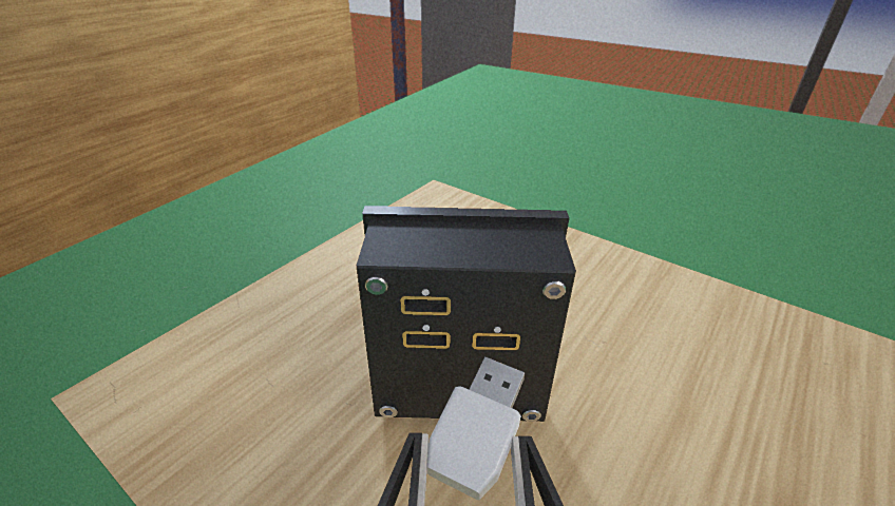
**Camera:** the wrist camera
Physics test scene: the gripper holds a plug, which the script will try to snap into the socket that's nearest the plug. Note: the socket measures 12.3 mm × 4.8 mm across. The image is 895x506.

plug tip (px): (504, 367)
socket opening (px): (496, 341)
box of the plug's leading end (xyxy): [484, 355, 525, 379]
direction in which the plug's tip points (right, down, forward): [0.44, -0.69, 0.58]
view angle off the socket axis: 46°
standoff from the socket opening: 11.9 mm
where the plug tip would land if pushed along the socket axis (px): (501, 337)
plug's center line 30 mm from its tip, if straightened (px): (513, 467)

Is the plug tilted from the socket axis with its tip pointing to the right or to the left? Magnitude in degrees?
right, 26°

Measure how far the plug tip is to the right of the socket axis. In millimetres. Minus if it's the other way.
1.7

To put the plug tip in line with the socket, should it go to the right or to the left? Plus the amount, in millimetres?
left, 1.7 mm

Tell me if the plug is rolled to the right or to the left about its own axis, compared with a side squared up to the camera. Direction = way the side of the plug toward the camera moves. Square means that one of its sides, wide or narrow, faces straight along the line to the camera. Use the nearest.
left

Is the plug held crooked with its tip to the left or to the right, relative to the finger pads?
right

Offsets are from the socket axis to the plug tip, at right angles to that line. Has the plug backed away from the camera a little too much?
No

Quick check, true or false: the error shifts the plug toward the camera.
True

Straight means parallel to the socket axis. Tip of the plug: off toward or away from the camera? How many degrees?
Toward, 12°

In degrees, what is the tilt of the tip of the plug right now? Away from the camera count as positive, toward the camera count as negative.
-12°
